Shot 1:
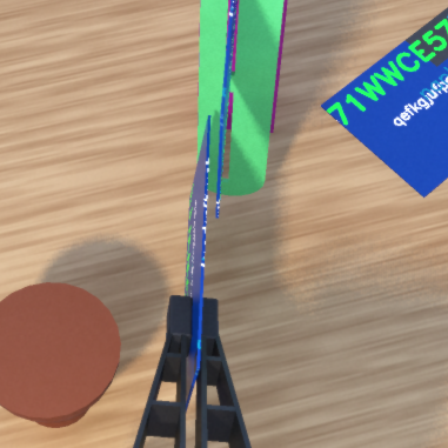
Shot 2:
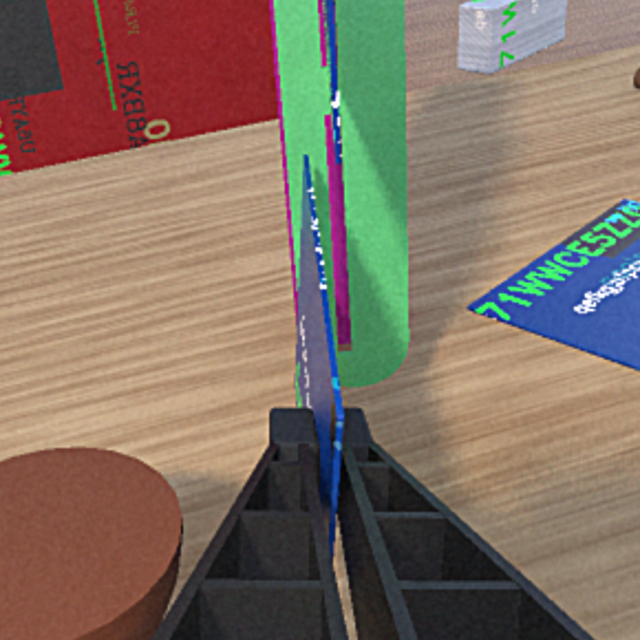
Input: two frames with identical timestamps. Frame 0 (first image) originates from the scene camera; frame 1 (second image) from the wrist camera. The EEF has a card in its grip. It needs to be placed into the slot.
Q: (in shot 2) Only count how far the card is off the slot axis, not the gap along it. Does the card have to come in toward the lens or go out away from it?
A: in

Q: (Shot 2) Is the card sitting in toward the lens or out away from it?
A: out

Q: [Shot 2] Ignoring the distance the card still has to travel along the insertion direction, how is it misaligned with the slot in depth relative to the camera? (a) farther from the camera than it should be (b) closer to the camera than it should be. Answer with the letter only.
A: a

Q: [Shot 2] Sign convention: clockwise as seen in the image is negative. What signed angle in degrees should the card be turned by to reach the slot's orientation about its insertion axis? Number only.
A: 6.0

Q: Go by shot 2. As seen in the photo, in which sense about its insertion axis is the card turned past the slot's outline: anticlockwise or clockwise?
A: clockwise

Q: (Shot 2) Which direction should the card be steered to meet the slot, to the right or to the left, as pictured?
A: It should be steered to the right.

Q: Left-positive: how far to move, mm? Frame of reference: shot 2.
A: -8 mm

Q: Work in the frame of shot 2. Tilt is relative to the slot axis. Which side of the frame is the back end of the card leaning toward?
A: Right

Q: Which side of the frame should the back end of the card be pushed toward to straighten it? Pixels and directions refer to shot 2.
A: Left
